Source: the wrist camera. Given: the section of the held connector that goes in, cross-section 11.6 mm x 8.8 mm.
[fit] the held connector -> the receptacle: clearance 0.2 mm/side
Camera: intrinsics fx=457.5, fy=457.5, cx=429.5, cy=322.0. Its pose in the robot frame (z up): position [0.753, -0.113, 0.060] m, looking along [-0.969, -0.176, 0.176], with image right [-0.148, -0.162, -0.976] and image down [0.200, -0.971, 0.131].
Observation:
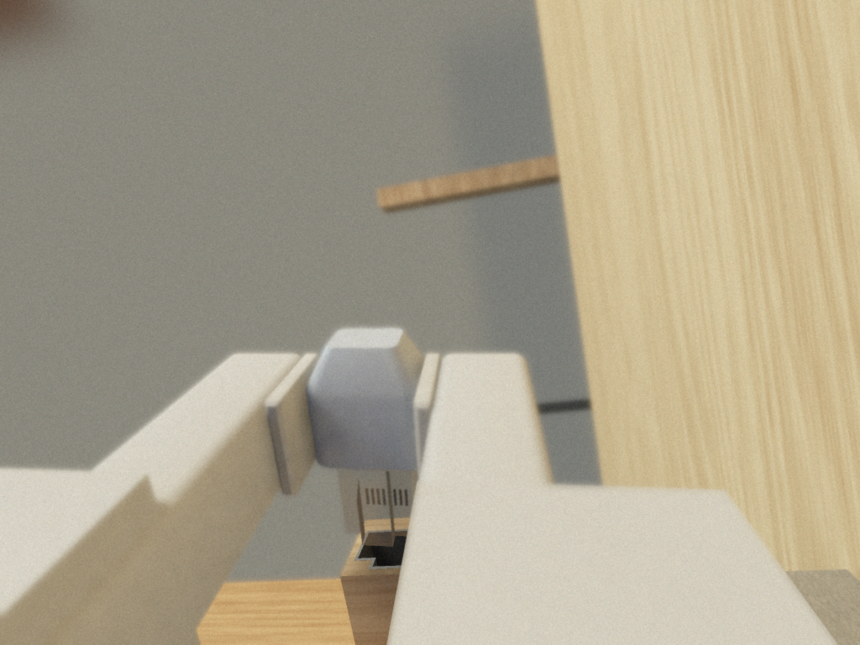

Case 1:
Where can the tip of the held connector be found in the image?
(384, 521)
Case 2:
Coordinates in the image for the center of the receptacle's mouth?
(395, 543)
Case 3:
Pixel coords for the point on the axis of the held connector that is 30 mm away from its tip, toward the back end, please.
(368, 361)
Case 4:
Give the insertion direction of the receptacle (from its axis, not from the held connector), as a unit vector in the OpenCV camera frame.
[0.16, 0.97, 0.18]
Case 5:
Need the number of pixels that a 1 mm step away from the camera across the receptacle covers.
3.5
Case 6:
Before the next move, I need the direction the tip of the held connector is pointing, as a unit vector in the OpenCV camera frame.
[0.04, 0.94, 0.34]
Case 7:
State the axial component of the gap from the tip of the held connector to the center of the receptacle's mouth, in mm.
6.9 mm
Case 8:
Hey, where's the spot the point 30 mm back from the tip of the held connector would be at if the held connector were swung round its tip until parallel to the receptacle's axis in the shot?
(350, 352)
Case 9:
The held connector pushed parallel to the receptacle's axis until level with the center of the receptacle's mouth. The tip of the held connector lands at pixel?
(391, 556)
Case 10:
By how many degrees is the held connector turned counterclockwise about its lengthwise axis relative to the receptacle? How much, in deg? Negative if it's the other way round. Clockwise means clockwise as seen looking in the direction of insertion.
2
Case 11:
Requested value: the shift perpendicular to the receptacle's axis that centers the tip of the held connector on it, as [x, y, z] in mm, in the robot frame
[-3.4, 0.0, 0.1]
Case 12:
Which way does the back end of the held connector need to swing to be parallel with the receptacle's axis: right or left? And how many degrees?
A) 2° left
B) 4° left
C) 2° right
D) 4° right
B
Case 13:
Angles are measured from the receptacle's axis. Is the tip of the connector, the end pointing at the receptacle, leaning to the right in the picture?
No
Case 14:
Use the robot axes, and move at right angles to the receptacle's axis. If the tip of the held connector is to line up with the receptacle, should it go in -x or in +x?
-x
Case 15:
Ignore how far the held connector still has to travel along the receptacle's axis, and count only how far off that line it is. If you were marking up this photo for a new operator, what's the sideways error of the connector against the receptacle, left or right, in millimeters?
Left, 1.1 mm
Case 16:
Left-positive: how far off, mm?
1.1 mm
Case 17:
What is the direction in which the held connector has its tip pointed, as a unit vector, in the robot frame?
[-0.15, -0.98, 0.14]
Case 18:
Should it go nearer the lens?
No
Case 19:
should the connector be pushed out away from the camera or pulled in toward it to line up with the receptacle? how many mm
pushed out away from the camera, 3.2 mm
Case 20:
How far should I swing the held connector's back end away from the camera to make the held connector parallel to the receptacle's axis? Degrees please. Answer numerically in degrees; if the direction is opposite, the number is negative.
11
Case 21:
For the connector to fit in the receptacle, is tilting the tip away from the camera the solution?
No
